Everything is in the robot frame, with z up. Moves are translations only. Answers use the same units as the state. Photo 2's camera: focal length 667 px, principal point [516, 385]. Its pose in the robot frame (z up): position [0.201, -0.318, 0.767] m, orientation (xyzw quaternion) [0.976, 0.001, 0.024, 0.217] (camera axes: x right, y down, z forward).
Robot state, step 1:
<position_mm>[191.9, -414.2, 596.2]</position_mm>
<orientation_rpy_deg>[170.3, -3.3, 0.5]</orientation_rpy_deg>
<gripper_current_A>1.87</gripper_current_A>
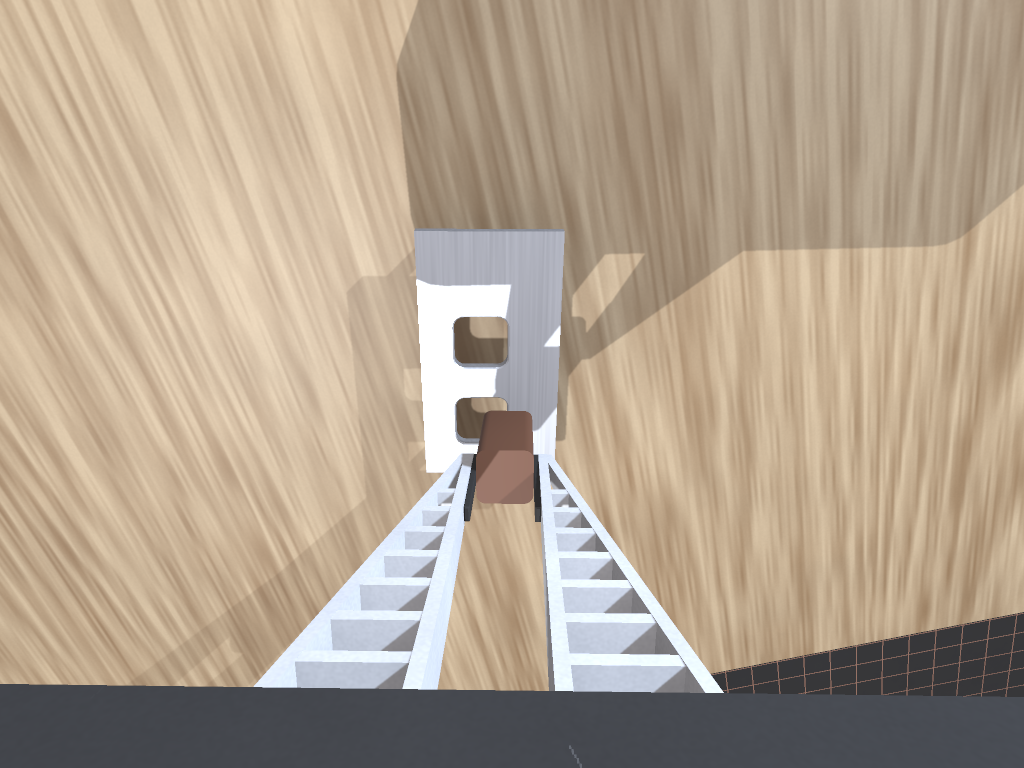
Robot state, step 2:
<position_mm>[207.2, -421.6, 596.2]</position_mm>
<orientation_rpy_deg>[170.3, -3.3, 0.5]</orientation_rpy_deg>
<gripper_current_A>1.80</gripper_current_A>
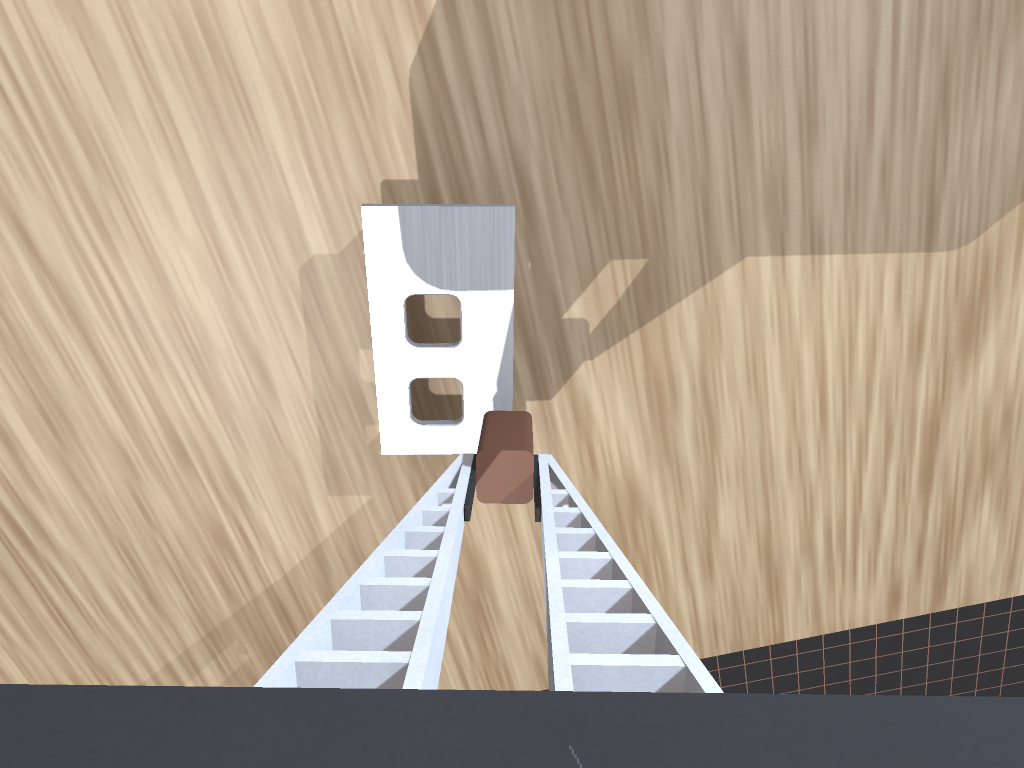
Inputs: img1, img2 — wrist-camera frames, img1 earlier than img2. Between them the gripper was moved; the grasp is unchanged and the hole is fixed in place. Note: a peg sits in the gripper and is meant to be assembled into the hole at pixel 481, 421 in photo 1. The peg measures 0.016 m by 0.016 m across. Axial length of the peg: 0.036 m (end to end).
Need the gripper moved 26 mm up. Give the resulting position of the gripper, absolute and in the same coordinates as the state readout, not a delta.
[207.2, -421.6, 622.2]
